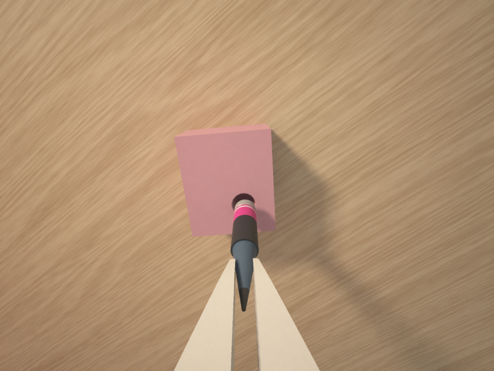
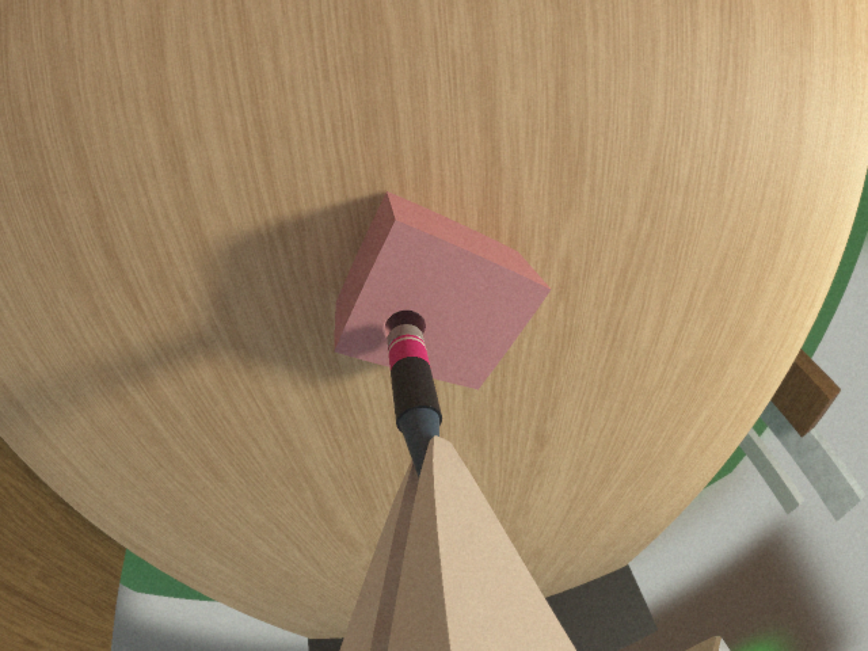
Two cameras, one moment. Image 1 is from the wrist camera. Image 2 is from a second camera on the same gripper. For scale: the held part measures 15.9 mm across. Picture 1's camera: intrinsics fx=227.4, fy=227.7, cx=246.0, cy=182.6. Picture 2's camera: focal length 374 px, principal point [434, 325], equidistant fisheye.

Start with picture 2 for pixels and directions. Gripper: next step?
Swing the held part's rear end 2° farther from the camera, pivoting on its leading end. Move the held part 0.8 mm right. Then guide it straight in.
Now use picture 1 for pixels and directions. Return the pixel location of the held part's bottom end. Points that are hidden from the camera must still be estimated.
[245, 208]
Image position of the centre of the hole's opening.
[244, 204]
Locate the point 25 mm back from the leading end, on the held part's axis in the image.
[244, 226]
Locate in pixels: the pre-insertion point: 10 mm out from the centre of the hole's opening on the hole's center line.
[243, 210]
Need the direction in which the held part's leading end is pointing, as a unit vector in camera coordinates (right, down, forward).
[0.00, -0.38, 0.93]
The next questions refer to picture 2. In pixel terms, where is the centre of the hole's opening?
[404, 328]
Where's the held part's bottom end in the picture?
[405, 338]
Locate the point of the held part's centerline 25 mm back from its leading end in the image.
[411, 375]
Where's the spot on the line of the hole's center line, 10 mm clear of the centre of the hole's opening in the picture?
[407, 341]
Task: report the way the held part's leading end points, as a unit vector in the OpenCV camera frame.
[-0.16, -0.55, 0.82]
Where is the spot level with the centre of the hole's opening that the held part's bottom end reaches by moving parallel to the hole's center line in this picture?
[403, 329]
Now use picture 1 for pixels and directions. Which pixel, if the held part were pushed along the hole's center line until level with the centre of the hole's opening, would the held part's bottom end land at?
[245, 204]
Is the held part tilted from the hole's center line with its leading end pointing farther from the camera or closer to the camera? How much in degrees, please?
3° closer
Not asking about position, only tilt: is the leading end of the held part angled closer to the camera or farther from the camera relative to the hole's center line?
Closer
